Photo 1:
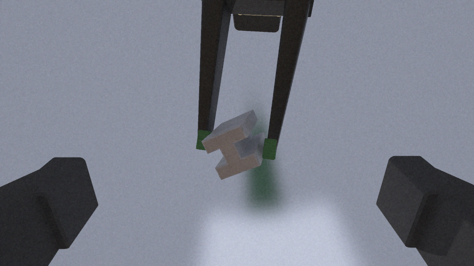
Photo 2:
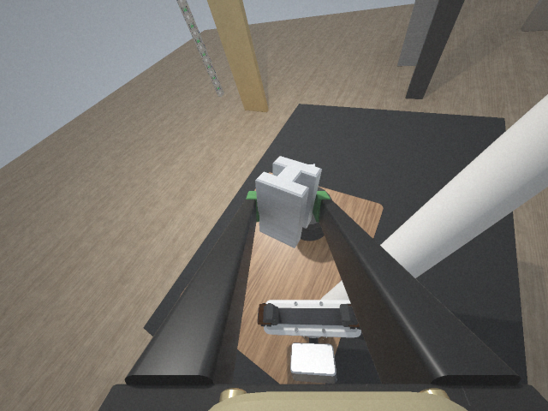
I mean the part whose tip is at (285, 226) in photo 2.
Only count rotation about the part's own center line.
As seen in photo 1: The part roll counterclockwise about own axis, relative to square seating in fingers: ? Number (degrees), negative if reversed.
30
